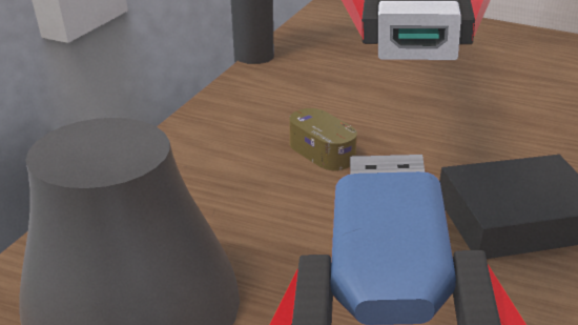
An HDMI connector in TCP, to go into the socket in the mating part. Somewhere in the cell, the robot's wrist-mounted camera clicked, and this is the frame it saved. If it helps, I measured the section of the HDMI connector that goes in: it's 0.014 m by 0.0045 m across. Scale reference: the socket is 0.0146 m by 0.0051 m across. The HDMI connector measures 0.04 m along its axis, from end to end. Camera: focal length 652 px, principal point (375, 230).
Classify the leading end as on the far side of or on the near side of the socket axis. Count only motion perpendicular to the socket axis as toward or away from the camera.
Near side

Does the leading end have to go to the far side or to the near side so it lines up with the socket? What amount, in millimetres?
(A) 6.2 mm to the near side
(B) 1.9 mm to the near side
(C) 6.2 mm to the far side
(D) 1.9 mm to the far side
D

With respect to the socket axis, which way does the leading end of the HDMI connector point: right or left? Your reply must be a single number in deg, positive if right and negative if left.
-3

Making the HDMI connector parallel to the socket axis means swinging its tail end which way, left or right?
Left
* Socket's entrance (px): (418, 37)
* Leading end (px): (386, 164)
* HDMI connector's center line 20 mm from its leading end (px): (390, 227)
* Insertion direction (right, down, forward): [0.03, -0.62, 0.78]
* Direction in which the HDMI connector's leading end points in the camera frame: [-0.02, -0.62, 0.78]
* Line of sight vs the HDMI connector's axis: 33°
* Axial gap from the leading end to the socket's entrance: 68.3 mm
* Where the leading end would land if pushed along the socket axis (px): (391, 31)
